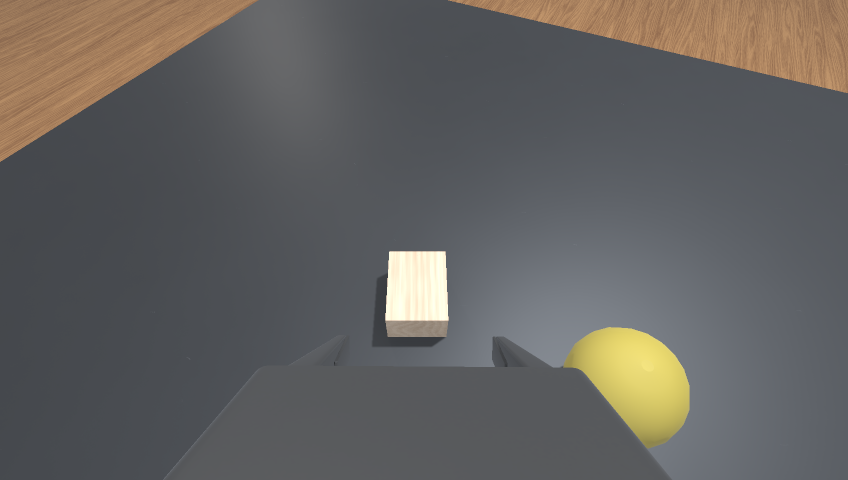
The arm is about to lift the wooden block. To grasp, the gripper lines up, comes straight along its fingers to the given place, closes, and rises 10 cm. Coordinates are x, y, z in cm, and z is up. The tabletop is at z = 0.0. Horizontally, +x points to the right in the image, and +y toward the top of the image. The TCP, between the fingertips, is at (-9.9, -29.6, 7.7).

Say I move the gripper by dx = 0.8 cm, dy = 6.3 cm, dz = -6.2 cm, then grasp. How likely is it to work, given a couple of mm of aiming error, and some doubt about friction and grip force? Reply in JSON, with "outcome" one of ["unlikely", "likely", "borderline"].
{"outcome": "borderline"}
